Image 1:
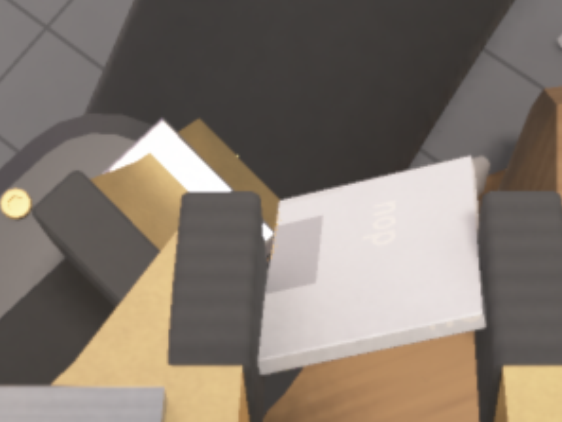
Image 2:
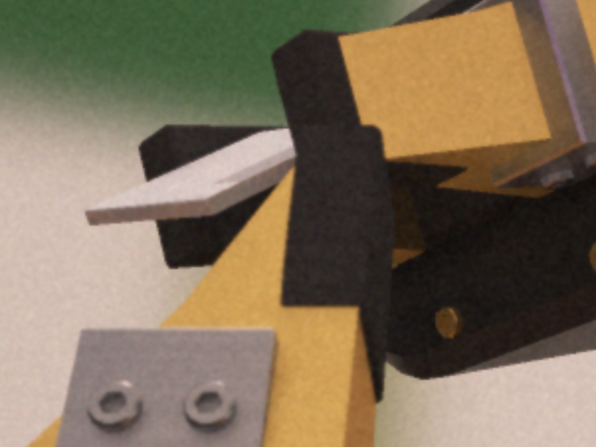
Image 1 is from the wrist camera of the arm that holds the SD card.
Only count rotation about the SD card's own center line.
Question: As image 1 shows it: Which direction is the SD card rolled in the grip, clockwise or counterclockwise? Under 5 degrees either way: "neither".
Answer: counterclockwise

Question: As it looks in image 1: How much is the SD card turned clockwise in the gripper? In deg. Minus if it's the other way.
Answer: -16
